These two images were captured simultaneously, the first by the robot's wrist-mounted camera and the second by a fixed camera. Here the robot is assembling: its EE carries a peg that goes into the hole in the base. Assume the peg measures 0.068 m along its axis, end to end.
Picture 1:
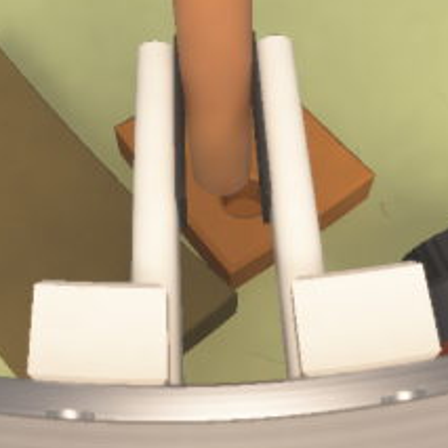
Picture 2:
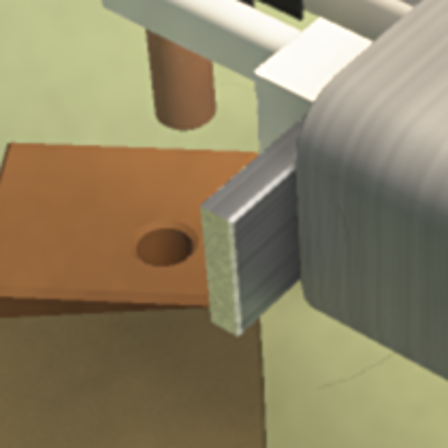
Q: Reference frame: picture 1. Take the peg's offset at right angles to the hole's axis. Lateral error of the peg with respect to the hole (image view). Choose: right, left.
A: Left
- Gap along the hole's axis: 43.7 mm
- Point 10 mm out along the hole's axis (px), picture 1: (245, 178)
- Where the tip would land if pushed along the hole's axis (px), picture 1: (222, 250)
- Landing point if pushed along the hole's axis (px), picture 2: (202, 292)

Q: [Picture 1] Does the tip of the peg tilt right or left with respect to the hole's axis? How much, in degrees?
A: Right, 1.1°

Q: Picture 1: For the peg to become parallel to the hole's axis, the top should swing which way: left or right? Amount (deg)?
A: Right, 1.1°
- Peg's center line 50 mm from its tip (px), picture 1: (213, 20)
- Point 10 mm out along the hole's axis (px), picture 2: (160, 204)
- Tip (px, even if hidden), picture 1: (221, 172)
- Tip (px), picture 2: (185, 113)
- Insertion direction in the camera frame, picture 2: [0.04, 0.64, 0.76]
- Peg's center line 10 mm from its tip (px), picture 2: (181, 68)
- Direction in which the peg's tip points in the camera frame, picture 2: [0.04, 0.63, 0.78]

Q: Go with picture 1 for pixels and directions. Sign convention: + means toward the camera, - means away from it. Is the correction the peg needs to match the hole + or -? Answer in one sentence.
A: The correction is -.
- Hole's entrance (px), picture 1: (245, 195)
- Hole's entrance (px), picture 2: (164, 243)

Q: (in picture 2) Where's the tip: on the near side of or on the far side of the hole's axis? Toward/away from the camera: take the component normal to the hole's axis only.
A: Near side

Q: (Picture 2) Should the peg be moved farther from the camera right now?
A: Yes

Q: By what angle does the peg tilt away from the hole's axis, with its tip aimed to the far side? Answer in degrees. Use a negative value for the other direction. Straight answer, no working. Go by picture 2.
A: 1.3
